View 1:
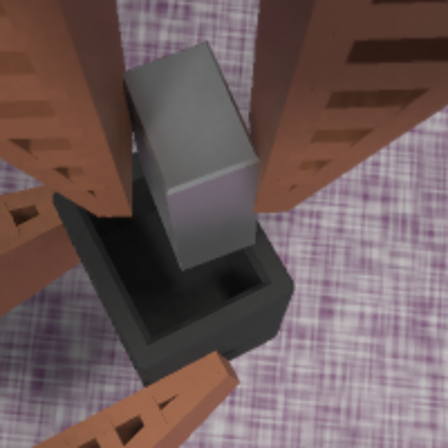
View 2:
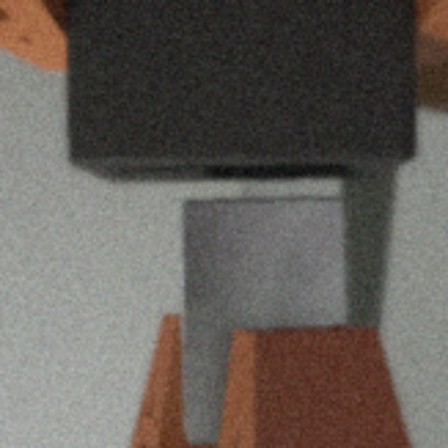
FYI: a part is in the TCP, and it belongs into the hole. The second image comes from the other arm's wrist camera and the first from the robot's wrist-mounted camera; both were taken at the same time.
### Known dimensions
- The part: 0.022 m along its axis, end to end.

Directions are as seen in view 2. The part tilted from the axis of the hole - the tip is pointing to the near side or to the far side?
far side

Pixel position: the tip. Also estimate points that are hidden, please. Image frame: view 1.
(198,208)

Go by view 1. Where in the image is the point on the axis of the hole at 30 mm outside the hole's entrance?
(155,115)

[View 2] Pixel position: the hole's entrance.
(241,173)

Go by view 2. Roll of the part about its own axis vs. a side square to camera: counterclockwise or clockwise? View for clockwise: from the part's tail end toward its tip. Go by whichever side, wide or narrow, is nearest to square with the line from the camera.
clockwise

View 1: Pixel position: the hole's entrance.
(170,240)

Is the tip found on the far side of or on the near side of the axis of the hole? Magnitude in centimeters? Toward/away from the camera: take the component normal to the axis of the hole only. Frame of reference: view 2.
far side, 0.49 cm

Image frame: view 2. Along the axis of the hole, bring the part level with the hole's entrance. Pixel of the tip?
(255,176)

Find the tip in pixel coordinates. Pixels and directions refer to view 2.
(255,201)

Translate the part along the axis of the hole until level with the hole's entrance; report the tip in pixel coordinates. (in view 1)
(198,216)

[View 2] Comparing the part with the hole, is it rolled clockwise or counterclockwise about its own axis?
clockwise

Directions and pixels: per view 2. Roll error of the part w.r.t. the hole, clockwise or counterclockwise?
clockwise

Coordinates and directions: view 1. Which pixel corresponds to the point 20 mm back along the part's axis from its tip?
(188,126)

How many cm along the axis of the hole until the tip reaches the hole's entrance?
0.24 cm

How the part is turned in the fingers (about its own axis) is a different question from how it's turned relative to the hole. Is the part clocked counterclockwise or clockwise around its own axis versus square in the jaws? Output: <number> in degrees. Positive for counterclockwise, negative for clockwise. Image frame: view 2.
19

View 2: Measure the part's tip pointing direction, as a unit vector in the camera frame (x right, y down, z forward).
[-0.03, -1.00, 0.04]

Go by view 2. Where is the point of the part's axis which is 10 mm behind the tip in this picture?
(258,303)

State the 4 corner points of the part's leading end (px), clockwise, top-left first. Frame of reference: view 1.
(147,175), (211,151), (250,243), (183,268)
